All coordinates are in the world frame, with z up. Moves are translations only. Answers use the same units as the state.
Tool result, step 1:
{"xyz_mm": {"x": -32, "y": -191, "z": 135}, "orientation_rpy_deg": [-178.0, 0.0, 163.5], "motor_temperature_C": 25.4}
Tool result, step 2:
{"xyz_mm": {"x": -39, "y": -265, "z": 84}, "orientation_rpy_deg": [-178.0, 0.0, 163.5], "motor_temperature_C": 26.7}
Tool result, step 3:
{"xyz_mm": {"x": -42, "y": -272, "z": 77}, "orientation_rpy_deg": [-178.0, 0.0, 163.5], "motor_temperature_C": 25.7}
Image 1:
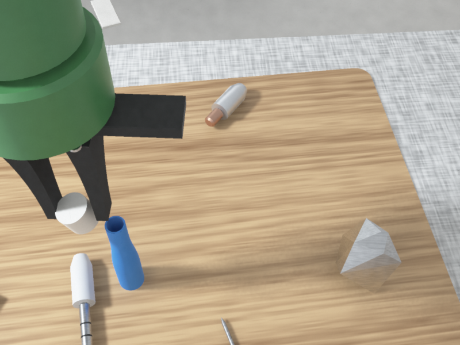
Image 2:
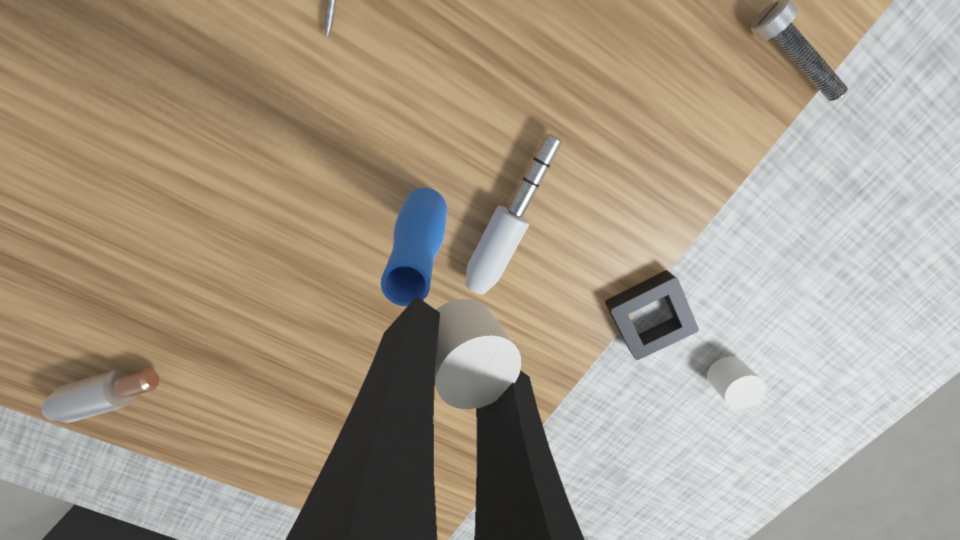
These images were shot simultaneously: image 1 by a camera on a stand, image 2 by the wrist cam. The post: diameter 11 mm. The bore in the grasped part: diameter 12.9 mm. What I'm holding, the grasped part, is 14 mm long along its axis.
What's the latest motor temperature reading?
25.7 C
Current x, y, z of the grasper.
{"x": -42, "y": -272, "z": 77}
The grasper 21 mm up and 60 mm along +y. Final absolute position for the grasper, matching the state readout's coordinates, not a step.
{"x": -42, "y": -212, "z": 98}
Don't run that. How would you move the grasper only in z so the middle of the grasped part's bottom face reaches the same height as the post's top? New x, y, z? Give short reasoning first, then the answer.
Now at {"x": -42, "y": -272, "z": 77}
Move by {"x": 0, "y": 0, "z": -6}
x: -42 + 0 = -42
y: -272 + 0 = -272
z: 77 - 6 = 71
So: {"x": -42, "y": -272, "z": 71}
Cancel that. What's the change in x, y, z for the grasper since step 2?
{"x": -3, "y": -7, "z": -7}
